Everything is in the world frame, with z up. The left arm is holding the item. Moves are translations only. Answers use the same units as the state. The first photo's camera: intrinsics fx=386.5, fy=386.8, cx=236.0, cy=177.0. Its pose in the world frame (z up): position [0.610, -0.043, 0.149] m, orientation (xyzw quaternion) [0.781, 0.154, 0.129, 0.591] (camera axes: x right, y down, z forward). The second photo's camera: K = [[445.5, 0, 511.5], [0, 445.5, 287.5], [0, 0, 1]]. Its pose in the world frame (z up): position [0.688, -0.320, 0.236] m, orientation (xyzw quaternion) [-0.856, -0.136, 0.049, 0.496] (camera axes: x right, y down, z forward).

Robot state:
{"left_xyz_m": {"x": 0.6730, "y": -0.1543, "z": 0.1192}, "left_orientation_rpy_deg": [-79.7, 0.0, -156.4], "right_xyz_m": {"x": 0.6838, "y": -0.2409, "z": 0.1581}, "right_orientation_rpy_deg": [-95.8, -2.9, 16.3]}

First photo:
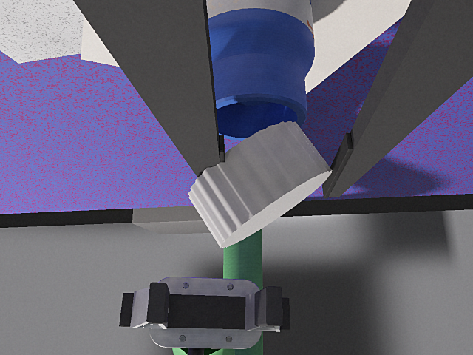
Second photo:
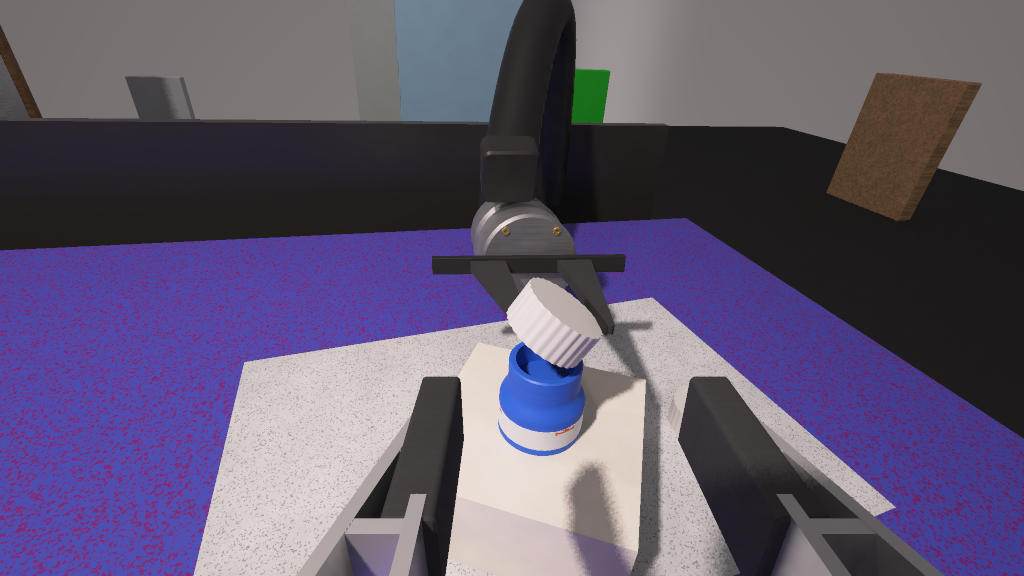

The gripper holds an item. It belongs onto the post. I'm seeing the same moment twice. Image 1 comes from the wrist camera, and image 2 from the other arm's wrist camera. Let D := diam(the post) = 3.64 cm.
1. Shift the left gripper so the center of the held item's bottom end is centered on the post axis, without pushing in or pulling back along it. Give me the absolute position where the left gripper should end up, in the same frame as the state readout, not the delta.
{"x": 0.6757, "y": -0.1531, "z": 0.1192}
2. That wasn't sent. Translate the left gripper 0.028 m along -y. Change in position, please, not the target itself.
{"x": 0.0000, "y": -0.0280, "z": 0.0000}
